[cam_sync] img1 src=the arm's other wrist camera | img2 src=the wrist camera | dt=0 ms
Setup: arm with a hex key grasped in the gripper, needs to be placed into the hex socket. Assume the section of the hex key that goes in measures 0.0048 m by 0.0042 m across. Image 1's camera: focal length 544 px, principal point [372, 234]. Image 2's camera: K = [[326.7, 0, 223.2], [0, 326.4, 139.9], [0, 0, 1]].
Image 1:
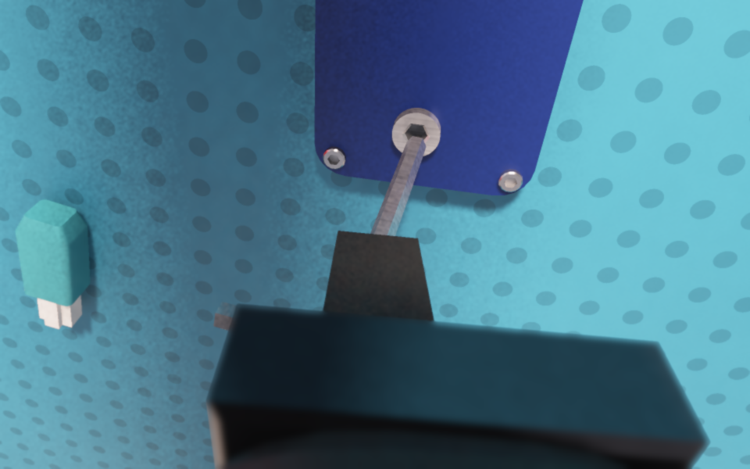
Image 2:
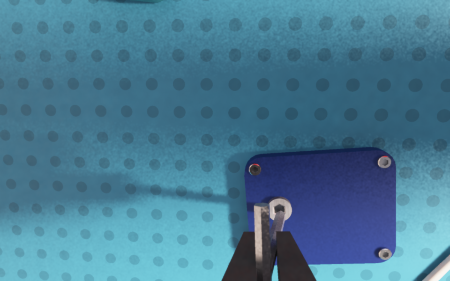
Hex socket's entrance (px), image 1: [415, 135]
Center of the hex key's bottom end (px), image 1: [416, 143]
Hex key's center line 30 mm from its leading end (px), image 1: [385, 226]
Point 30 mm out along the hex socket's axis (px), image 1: [405, 201]
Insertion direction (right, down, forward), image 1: [0.14, -0.59, 0.80]
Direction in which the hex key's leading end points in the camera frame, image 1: [0.26, -0.67, 0.70]
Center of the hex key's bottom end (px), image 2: [280, 215]
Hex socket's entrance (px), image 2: [279, 210]
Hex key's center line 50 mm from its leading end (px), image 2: [267, 260]
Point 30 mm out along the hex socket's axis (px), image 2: [283, 240]
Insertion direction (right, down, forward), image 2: [0.11, -0.18, 0.98]
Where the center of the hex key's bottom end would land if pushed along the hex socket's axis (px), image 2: [280, 211]
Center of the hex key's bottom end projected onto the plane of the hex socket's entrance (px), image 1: [418, 134]

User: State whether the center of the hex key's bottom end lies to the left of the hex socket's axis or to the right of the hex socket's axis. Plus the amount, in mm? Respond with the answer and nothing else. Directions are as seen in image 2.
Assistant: 0 mm

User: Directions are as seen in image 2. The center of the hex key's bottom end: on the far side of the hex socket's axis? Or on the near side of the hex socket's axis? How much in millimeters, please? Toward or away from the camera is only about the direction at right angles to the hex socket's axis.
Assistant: Far side, 1 mm

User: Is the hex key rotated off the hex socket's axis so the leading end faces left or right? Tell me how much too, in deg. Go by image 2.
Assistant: Right, 7.1°

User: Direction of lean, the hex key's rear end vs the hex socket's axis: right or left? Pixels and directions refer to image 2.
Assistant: Left

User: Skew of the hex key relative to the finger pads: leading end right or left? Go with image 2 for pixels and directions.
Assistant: Right

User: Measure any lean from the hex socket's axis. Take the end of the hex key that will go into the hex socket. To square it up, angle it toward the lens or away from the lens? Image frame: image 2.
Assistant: Toward the lens

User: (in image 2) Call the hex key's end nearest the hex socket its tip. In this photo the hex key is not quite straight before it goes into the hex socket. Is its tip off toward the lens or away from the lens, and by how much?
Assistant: Away from the lens, 7.5°
